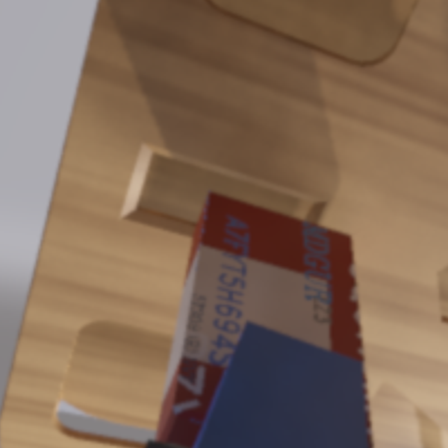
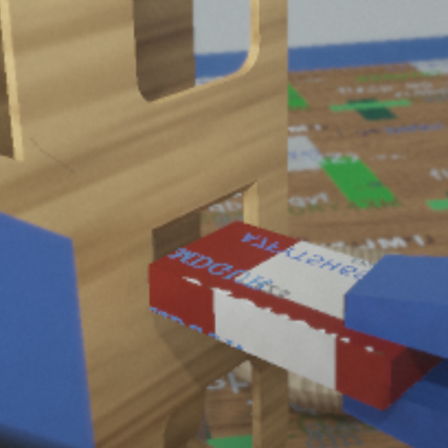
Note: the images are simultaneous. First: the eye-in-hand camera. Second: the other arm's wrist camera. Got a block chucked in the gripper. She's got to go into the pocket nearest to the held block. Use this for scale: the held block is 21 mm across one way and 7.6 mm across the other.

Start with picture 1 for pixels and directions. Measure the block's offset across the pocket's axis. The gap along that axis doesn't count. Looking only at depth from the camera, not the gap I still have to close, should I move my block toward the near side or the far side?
Toward the near side.

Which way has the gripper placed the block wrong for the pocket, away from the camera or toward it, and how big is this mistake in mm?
Away from the camera, 1 mm.

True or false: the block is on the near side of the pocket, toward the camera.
False

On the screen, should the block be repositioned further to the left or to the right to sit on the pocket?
It should be repositioned further to the left.
